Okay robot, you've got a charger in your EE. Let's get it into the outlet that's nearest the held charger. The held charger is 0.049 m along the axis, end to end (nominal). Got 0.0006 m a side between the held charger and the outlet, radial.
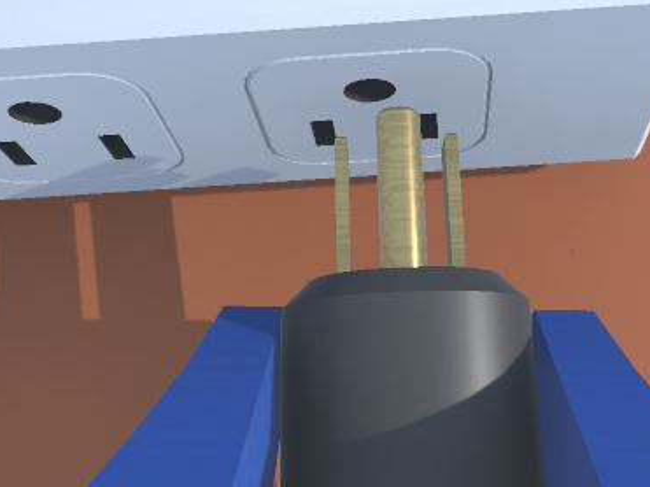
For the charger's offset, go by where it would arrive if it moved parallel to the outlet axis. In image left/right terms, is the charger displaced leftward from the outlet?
No
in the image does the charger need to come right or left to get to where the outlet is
left
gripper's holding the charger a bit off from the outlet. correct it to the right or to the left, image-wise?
to the left
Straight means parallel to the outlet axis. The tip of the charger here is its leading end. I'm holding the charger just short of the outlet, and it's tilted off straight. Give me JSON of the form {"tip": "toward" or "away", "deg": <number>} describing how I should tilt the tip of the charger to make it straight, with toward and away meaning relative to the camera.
{"tip": "away", "deg": 7}
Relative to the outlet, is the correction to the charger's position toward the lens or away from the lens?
Away from the lens
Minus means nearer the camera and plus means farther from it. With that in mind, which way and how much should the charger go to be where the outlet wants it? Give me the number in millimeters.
+4.4 mm
